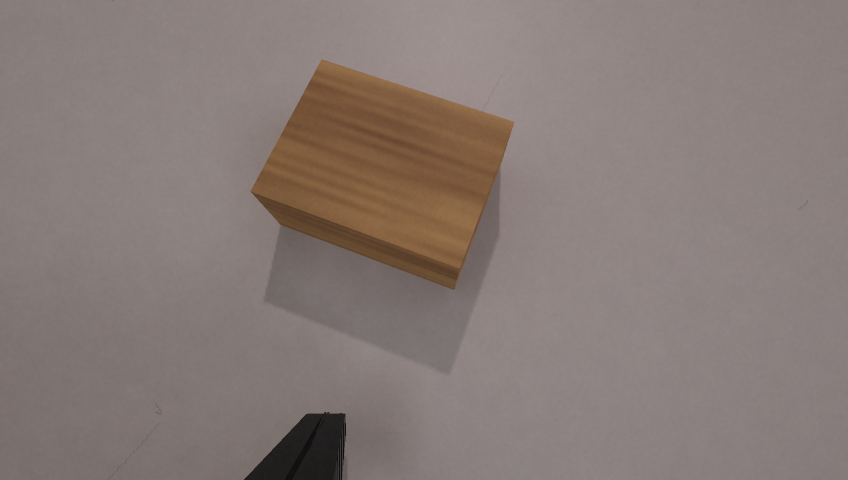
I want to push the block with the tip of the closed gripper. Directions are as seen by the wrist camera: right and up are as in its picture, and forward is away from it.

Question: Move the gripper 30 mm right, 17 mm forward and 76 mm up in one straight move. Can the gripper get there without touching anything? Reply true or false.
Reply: false

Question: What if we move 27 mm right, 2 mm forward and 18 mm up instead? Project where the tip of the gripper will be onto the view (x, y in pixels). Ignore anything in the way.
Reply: (420, 355)

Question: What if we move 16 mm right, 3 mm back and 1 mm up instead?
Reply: (383, 420)
